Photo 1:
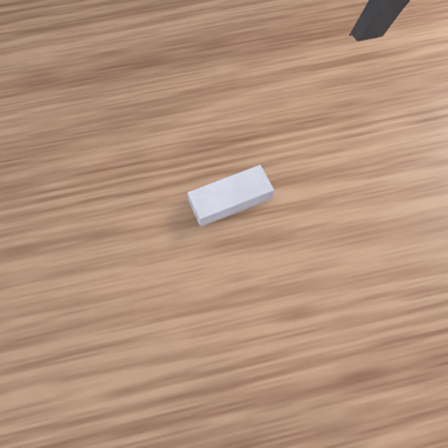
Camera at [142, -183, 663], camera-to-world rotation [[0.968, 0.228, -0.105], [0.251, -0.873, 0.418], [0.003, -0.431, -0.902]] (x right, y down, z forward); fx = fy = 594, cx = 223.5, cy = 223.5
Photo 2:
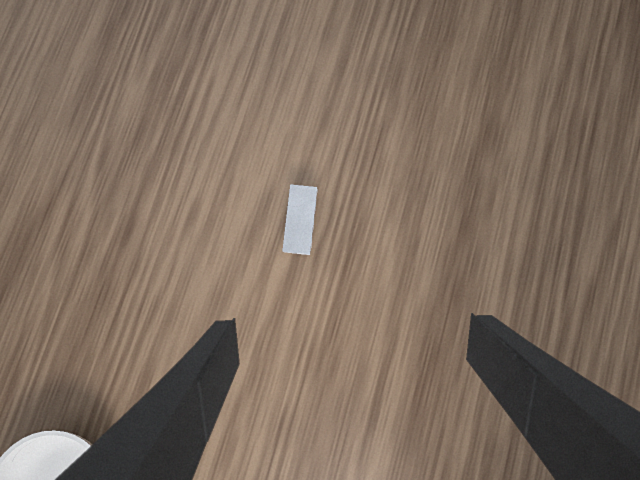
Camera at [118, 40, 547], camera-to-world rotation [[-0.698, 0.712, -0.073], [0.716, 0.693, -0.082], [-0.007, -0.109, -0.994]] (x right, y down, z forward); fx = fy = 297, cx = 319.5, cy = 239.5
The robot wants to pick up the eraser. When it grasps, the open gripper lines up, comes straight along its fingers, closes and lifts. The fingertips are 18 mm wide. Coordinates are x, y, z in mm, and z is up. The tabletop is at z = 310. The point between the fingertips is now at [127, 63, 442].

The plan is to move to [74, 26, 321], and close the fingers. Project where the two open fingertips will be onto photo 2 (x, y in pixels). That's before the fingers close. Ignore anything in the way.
[298, 218] and [400, 216]

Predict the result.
A finger hits the eraser on the way in.

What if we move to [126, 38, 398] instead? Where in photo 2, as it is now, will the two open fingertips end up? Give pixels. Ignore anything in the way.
[229, 283] and [387, 280]

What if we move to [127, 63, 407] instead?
[259, 323] and [431, 320]
